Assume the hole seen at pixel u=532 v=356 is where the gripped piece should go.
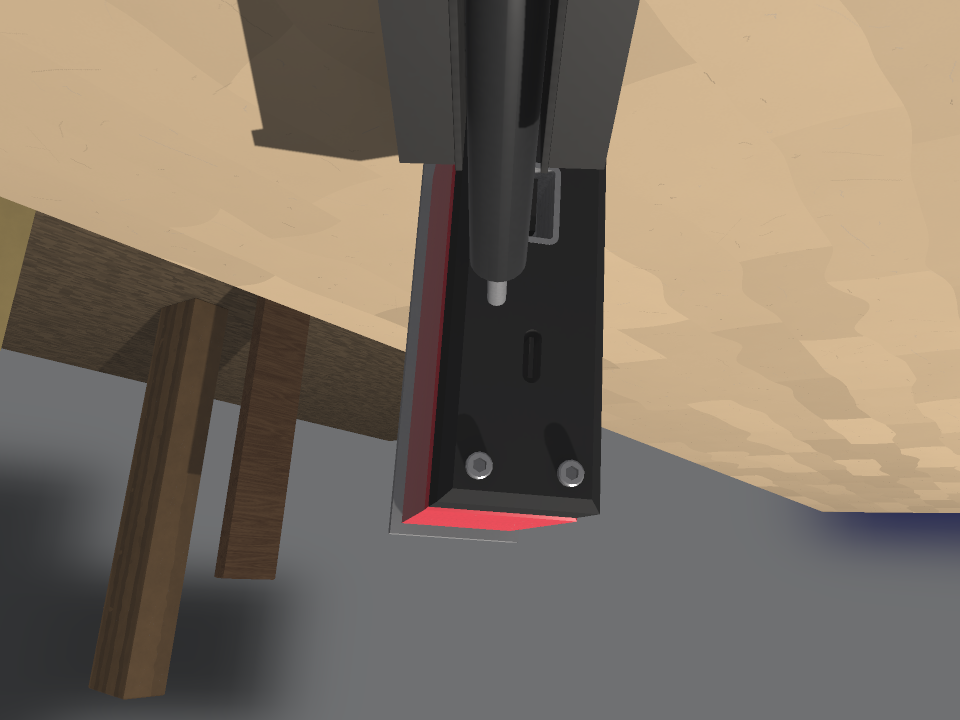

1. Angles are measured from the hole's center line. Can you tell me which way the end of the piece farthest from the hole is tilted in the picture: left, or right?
Left
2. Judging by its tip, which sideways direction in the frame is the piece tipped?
Right
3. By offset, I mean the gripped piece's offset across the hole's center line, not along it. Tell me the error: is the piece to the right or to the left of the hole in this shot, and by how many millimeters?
To the left, 8.7 millimeters
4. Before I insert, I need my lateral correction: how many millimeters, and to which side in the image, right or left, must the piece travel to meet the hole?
8.7 mm, right
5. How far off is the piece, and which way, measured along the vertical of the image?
5.8 mm toward the top
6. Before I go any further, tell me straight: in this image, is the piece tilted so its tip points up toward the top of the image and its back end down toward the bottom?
No
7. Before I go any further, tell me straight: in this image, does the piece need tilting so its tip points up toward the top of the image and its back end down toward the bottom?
Yes
